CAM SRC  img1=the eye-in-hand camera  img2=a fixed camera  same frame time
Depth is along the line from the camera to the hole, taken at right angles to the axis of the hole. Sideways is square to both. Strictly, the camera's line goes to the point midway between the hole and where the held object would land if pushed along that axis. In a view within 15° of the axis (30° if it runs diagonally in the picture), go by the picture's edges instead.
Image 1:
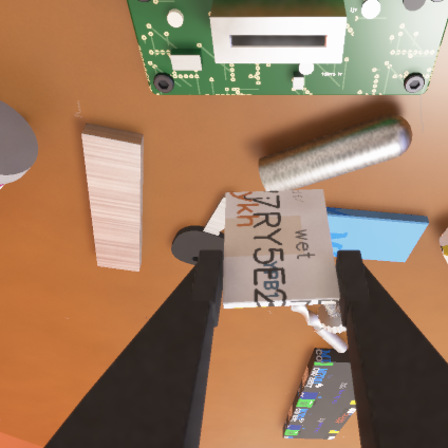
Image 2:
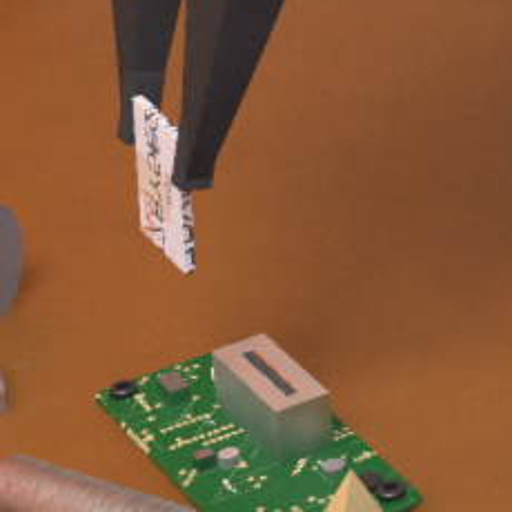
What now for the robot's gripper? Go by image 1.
Swing the held object's back end 3.0 deg left, pivoting on its leading end. Shift the held object 0.7 mm right and 19.2 mm towards the camera. Then guide it straight in.
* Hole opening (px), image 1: (278, 41)
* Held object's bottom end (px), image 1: (274, 193)
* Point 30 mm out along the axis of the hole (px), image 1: (278, 112)
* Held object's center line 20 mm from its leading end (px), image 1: (278, 257)
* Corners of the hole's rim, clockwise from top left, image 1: (230, 36), (325, 36), (325, 46), (231, 46)
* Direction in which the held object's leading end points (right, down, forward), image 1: [-0.05, -0.79, 0.61]
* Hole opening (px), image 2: (269, 371)
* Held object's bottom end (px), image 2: (167, 251)
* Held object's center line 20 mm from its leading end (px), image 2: (162, 167)
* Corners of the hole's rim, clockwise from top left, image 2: (240, 352), (252, 348), (298, 391), (287, 395)
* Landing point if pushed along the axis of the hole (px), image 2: (184, 399)
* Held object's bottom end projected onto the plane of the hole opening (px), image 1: (275, 104)
